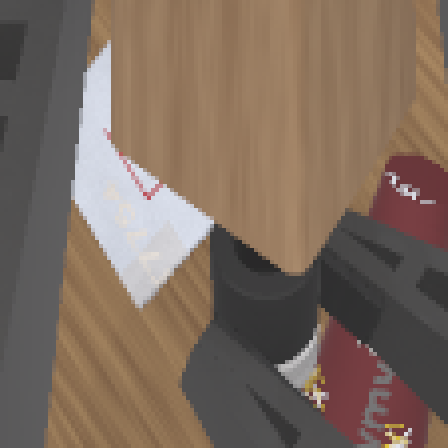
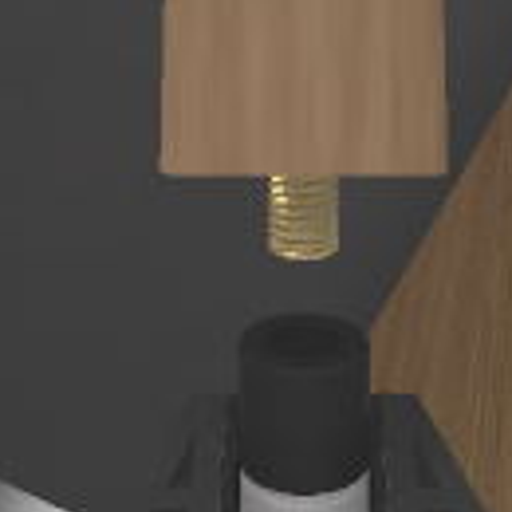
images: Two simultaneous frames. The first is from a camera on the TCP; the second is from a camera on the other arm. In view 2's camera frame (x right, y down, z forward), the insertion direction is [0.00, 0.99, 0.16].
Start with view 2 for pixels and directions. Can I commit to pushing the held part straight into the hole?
Yes. It's lined up and straight, so guide it straight in.
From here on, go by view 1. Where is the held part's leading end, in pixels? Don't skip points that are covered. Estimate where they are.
(265, 184)
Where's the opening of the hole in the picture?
(265, 239)
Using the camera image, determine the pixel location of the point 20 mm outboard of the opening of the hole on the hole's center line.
(265, 137)
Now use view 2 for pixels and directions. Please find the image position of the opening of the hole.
(303, 340)
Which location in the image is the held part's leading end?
(303, 246)
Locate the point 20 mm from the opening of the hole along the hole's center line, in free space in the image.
(303, 168)
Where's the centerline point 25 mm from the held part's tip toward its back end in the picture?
(303, 26)
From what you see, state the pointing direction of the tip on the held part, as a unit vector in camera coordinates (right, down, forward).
[0.00, 0.99, 0.16]
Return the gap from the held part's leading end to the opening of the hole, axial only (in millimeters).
11.0 mm
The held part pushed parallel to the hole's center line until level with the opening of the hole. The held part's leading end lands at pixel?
(303, 340)
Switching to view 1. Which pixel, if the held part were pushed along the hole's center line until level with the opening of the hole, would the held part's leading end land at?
(265, 239)
